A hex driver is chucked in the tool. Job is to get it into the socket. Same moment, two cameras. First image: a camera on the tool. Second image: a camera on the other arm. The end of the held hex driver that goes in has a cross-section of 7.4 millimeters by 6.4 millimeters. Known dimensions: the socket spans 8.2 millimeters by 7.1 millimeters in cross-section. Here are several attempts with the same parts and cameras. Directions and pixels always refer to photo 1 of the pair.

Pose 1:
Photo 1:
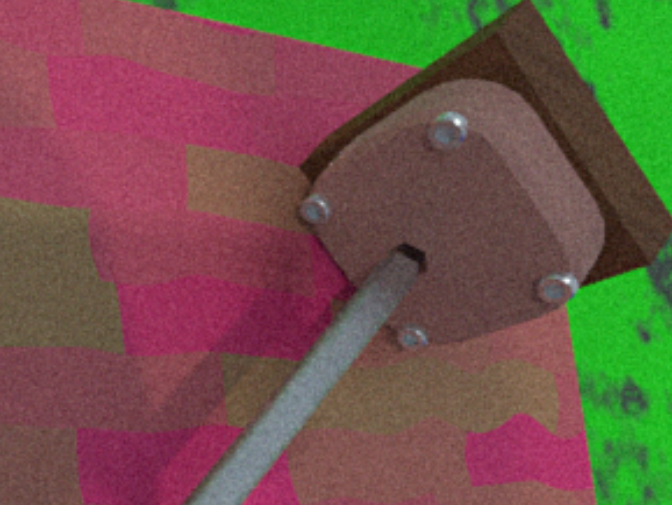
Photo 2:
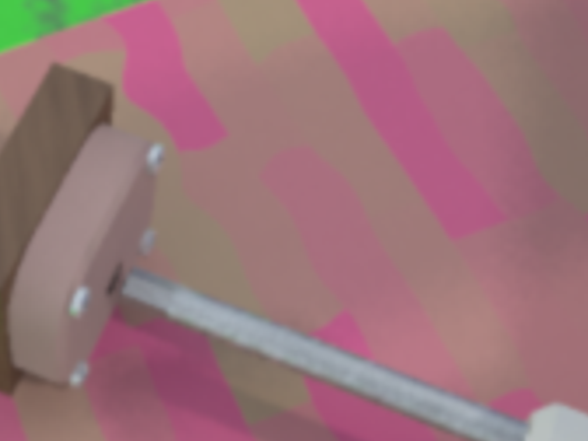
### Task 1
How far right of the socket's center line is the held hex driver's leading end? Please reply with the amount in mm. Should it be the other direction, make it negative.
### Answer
0.0
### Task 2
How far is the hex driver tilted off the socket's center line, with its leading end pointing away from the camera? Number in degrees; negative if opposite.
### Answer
0
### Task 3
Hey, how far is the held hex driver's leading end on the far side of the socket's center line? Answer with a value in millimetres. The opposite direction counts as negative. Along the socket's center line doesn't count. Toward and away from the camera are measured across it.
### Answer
0.0
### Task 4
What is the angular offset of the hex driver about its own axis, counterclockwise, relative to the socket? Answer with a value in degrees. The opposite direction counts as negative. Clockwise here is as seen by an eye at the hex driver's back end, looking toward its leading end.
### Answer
0
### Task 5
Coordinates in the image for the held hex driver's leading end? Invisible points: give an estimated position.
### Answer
(400, 268)

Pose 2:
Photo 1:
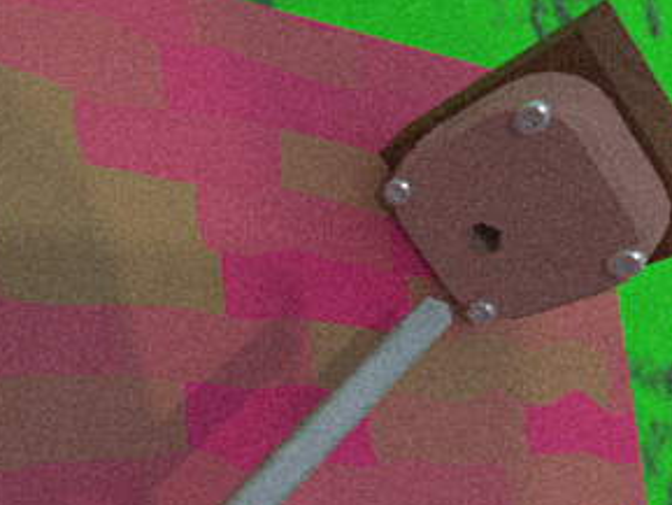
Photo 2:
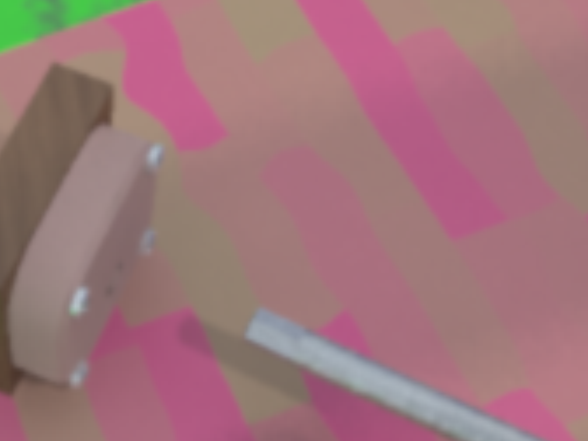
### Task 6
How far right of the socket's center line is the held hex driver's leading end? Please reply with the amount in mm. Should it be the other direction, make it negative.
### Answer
+1.5
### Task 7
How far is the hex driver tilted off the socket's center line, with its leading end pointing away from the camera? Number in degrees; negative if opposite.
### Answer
+2
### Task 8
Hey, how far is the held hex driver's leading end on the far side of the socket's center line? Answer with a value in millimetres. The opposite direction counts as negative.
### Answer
-3.1
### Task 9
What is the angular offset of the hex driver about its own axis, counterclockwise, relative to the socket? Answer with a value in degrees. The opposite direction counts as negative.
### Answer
+12
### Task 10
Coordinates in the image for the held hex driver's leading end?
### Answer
(433, 312)

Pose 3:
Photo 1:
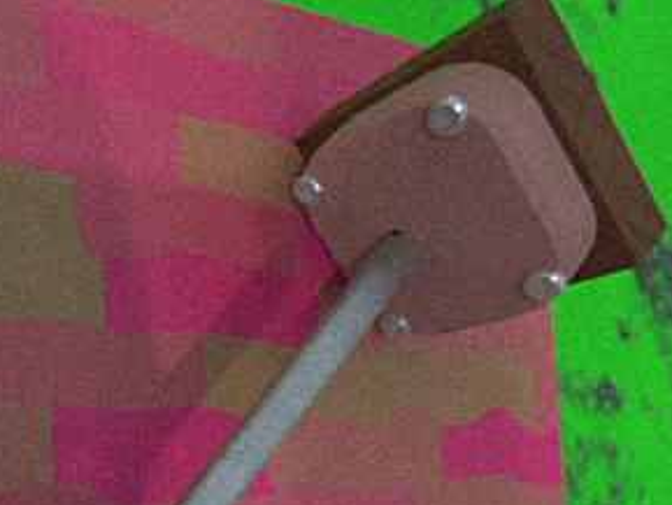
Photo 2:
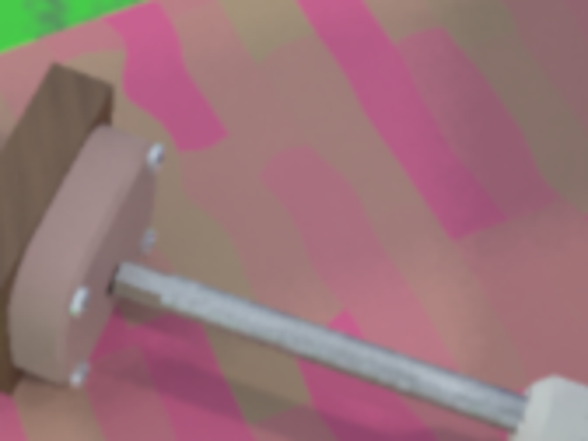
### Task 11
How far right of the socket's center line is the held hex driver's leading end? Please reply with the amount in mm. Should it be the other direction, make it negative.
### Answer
+0.9
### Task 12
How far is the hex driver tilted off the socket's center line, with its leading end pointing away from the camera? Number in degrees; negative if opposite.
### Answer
-1
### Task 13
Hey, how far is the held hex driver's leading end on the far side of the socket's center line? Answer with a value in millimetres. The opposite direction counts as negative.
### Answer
-1.3
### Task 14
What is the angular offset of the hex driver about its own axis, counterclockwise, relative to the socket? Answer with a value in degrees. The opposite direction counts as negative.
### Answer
-16
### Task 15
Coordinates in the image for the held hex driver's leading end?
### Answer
(403, 248)
